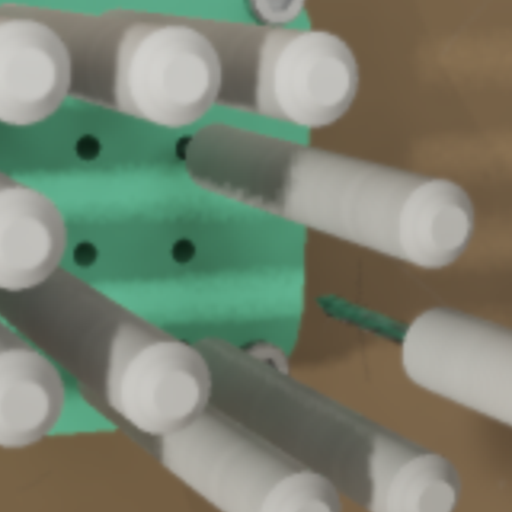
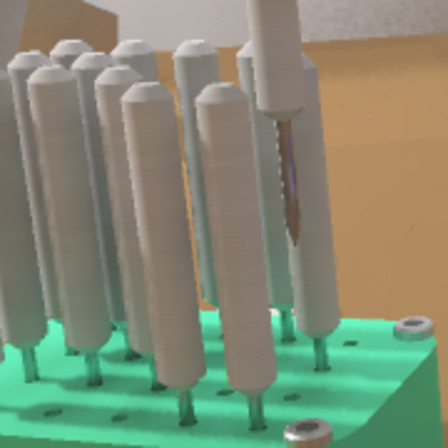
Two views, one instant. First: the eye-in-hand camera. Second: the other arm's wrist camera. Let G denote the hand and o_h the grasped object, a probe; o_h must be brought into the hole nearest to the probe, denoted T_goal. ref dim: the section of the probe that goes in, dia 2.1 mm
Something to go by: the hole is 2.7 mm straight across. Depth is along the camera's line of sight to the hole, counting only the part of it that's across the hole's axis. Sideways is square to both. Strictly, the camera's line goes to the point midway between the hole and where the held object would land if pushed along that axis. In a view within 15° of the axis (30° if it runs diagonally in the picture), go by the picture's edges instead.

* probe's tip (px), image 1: x=316, y=298
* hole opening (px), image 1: x=183, y=251
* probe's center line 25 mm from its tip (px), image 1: x=470, y=360
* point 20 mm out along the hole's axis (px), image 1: x=268, y=290
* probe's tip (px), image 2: x=295, y=246
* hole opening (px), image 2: x=291, y=397
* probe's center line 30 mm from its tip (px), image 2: x=275, y=38
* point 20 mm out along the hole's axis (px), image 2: x=278, y=269
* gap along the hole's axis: 23.7 mm
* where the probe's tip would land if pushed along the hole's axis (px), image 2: x=310, y=399
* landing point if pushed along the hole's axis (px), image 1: x=209, y=251
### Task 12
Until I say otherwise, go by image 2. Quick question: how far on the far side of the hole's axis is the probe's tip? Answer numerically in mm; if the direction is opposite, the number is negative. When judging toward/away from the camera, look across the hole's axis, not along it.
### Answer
-1.5
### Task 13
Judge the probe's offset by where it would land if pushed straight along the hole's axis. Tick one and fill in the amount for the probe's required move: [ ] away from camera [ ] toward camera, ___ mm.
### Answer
Away from camera, 1.5 mm
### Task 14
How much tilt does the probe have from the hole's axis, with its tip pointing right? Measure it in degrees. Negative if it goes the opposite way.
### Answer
0
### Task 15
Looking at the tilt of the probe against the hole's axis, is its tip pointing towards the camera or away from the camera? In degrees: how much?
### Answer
towards, 1°
